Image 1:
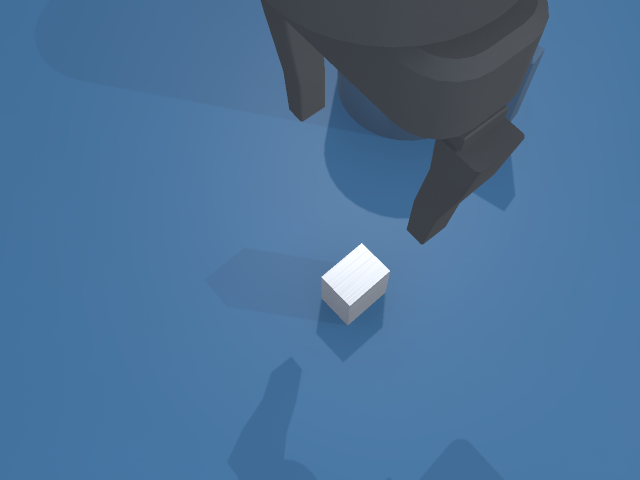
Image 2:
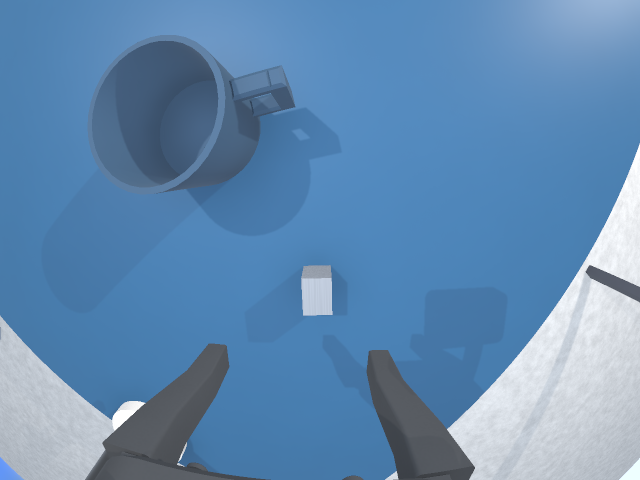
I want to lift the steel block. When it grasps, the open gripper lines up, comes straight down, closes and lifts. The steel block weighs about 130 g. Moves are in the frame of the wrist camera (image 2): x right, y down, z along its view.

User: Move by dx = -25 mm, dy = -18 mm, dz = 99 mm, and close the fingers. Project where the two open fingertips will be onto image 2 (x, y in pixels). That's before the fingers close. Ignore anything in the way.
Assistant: (232, 284) and (313, 287)

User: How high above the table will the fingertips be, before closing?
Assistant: 16 mm

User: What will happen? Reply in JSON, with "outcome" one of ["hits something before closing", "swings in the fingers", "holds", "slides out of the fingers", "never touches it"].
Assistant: {"outcome": "hits something before closing"}
